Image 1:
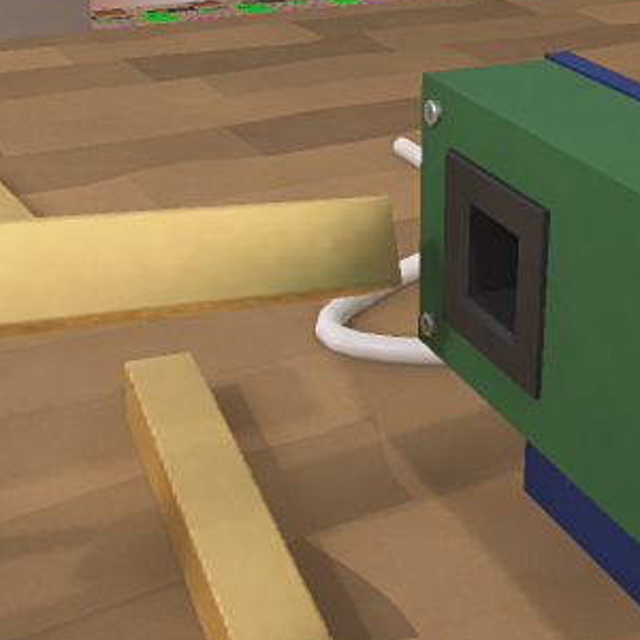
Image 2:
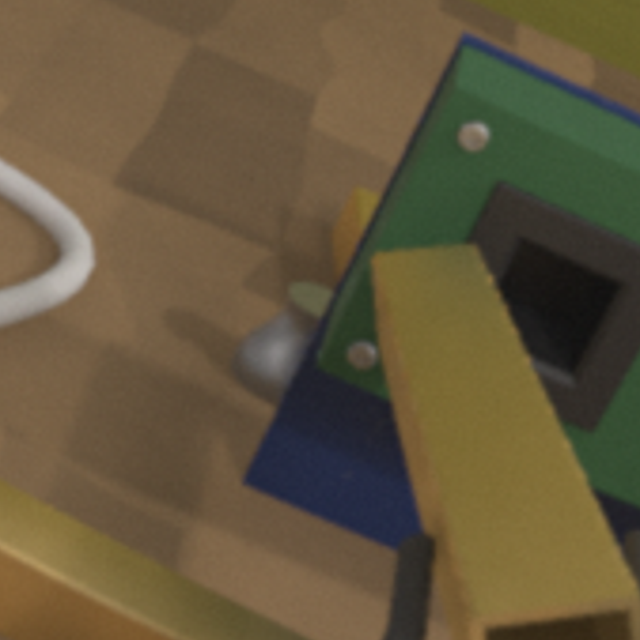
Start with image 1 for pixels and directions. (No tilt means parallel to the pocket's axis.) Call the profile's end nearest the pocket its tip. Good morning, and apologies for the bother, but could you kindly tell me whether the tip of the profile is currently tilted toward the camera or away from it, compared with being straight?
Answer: Away
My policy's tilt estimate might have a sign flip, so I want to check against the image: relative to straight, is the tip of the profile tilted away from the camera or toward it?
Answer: The tip is tilted away from the camera.
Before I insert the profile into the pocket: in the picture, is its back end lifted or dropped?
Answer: Lifted
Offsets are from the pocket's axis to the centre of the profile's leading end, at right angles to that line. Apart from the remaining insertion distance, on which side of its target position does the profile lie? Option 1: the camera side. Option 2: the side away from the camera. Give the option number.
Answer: 2
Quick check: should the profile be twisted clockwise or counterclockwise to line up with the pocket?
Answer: clockwise
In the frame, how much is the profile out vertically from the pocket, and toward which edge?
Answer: 7 mm, toward the top edge
